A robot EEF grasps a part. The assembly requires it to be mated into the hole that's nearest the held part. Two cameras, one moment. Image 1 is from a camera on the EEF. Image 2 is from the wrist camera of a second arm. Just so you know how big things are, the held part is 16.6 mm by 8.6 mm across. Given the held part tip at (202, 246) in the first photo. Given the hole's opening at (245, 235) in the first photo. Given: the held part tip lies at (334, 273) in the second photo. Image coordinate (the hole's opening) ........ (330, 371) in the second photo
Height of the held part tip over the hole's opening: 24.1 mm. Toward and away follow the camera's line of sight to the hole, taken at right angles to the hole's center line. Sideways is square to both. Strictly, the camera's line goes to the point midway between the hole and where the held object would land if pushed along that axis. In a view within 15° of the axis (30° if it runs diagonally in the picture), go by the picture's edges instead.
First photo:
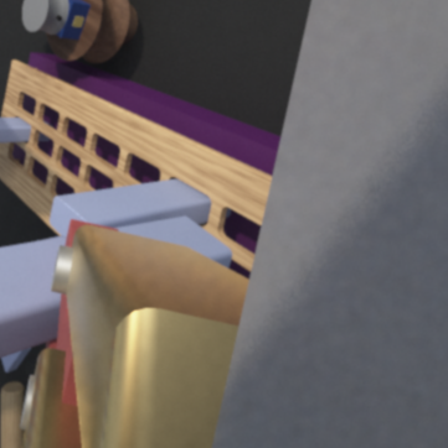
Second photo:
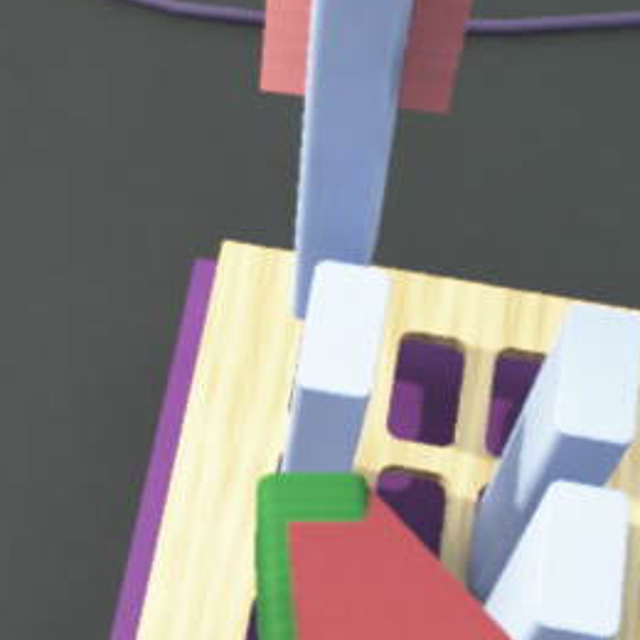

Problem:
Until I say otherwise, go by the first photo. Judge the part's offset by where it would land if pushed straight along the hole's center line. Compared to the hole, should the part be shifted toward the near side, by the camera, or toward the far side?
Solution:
Toward the far side, 2.5 mm.
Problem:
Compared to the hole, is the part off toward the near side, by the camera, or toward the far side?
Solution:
Toward the near side, 2.5 mm.
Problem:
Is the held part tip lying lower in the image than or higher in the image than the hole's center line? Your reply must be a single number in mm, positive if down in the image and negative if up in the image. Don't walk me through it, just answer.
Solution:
-0.5
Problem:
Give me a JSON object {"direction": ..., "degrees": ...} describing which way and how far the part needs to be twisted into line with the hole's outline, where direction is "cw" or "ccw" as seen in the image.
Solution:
{"direction": "ccw", "degrees": 4}
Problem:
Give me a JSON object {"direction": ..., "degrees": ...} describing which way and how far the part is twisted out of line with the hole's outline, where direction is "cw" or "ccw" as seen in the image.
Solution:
{"direction": "cw", "degrees": 4}
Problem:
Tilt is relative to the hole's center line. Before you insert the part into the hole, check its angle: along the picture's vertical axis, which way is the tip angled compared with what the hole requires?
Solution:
Down
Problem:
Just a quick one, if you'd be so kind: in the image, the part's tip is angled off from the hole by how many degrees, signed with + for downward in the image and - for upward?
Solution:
+2°
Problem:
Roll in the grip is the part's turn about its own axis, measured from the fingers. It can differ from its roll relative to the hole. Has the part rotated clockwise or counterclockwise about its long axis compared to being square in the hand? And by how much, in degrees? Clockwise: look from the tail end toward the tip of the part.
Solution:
5 deg clockwise
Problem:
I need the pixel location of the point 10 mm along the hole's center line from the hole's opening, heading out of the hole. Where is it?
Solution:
(226, 241)
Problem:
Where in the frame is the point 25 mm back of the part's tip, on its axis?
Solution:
(137, 262)
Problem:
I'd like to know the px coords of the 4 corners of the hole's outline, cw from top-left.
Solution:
(222, 204), (278, 235), (270, 270), (216, 235)
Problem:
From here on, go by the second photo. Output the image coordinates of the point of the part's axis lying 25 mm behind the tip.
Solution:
(346, 162)
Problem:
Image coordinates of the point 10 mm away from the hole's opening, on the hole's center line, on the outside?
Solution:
(337, 337)
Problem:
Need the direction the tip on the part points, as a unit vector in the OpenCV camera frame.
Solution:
[0.04, 0.43, 0.90]
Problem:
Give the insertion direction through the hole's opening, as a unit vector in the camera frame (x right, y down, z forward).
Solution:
[0.00, 0.43, 0.91]
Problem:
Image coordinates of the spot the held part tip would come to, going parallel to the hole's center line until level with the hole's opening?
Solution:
(318, 359)
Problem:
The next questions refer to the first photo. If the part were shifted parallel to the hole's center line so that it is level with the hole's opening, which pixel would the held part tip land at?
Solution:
(251, 231)
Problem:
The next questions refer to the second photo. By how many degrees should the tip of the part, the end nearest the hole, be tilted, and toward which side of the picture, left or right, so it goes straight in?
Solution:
2° to the left
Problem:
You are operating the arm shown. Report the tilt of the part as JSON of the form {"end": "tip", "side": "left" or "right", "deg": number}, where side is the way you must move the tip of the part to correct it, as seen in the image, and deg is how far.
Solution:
{"end": "tip", "side": "left", "deg": 2}
